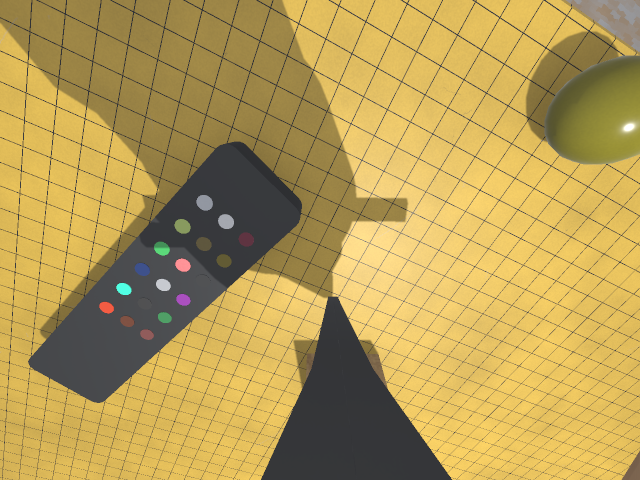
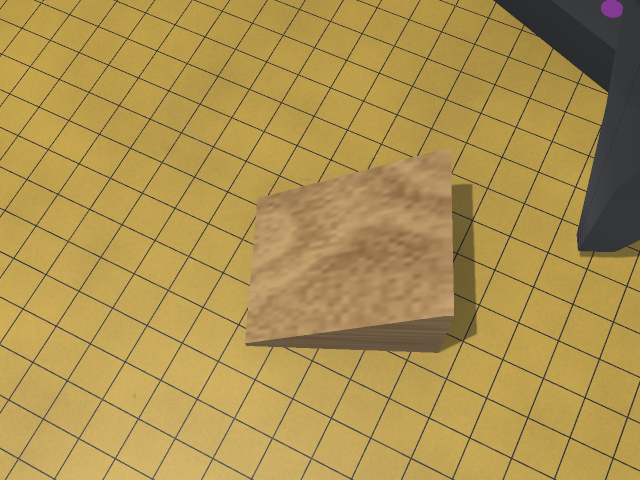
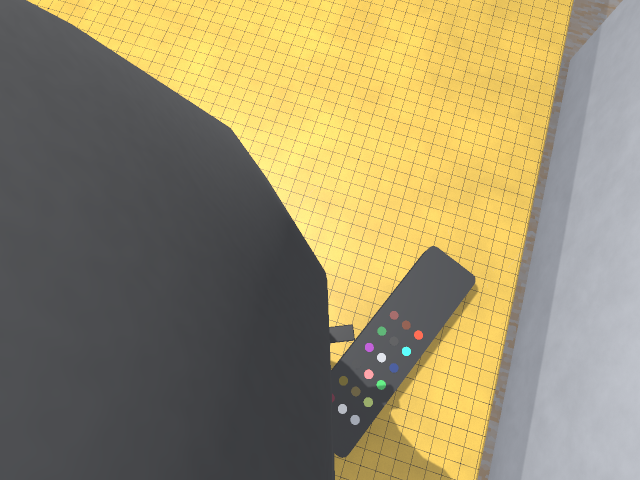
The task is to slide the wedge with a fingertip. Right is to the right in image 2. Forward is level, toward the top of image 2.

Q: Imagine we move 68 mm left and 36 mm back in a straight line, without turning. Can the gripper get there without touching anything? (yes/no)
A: no
